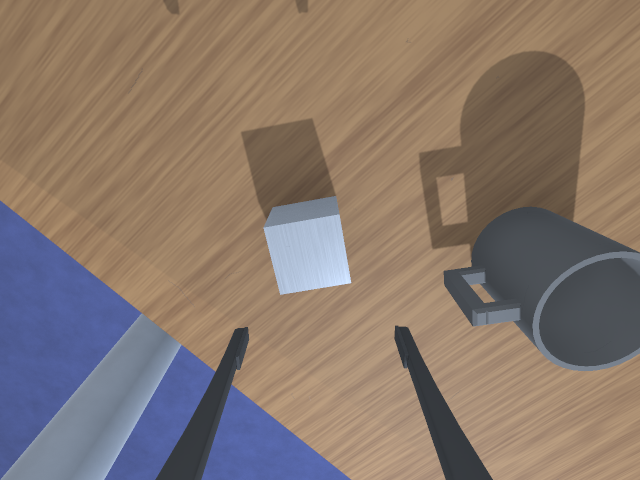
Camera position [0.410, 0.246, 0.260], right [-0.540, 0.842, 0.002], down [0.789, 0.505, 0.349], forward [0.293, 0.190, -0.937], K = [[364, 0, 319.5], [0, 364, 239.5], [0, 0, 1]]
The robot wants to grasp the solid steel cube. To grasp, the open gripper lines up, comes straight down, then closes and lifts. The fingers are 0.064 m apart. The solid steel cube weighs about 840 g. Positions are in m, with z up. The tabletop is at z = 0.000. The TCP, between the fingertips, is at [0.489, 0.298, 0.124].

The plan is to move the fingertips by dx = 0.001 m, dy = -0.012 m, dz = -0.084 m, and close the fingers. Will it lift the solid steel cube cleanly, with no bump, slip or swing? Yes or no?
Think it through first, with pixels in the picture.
Open fingertips: [255, 250] and [353, 249]
Their height above the table: 0.040 m
Way in: clear.
The fingers overlap it by 0.007 m from their tips.
Width at the pads: 0.048 m
Once gripped, the pads press on it about 10° from head-on.
Weight: about 840 g
Center of mass: [309, 242], 0.002 m horizontally from the middle of where it's gripped
The pads can hold that.
Answer: Yes

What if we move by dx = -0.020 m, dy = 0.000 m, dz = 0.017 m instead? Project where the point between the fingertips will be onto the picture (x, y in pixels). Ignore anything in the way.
[350, 320]

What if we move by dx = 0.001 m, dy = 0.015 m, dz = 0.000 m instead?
[347, 349]

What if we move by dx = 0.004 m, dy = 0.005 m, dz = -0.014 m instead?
[326, 326]

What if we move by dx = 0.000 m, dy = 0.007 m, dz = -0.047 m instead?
[331, 289]

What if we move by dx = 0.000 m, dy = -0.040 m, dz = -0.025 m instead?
[251, 263]

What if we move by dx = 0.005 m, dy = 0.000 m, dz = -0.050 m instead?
[316, 287]

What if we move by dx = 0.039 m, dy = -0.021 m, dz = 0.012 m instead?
[230, 392]
